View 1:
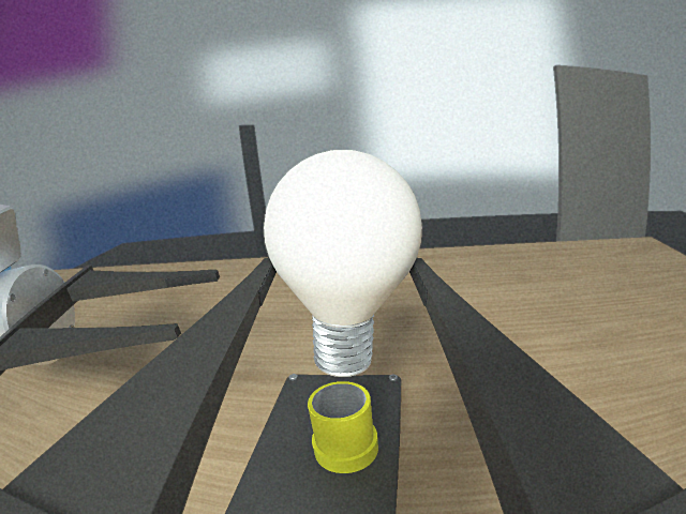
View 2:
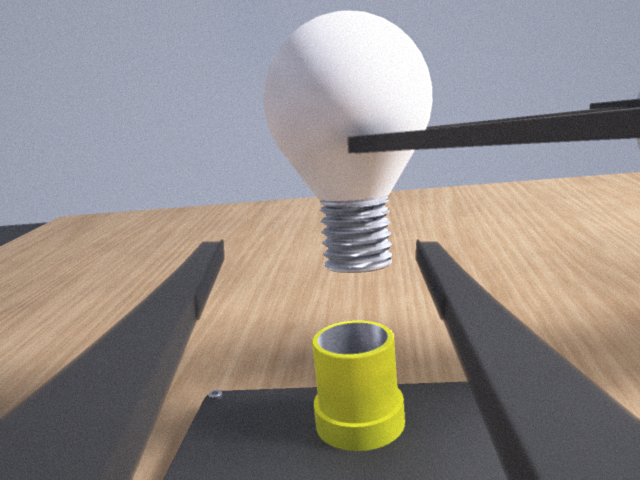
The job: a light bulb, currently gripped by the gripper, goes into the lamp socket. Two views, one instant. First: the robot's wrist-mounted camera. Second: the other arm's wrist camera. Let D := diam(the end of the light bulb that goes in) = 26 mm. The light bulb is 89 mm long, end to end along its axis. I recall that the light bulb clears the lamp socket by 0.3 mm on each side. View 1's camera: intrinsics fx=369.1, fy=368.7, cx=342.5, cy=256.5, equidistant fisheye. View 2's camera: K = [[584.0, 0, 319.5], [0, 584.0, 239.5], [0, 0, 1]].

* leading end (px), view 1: (343, 360)
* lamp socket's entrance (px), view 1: (338, 400)
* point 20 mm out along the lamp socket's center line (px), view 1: (334, 367)
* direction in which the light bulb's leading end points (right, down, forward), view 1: [0.00, 0.94, 0.34]
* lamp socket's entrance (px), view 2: (352, 337)
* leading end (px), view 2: (358, 265)
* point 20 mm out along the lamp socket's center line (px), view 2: (348, 288)
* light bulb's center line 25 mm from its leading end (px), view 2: (353, 198)
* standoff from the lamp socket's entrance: 27 mm
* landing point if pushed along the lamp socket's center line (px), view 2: (363, 330)
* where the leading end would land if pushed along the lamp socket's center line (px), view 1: (348, 405)

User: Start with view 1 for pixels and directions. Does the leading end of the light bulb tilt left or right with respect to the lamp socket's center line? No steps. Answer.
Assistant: left

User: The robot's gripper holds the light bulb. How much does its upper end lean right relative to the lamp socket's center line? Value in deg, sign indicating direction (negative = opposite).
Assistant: 5.8

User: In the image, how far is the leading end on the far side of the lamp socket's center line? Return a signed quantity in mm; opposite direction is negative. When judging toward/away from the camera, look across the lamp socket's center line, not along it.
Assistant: -5

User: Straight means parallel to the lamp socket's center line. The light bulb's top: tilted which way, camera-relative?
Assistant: Toward the camera.

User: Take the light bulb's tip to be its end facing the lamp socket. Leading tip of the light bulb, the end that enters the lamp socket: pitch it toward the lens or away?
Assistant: Toward the lens

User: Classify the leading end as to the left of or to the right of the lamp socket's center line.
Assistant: right

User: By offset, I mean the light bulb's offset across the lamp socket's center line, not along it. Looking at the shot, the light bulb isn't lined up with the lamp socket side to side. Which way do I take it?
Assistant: Left
